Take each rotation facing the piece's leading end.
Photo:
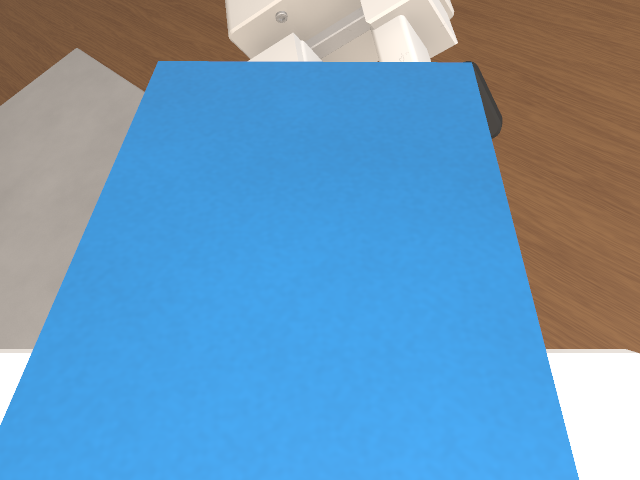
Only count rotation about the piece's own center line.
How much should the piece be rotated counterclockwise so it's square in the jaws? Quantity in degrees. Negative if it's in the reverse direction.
+1
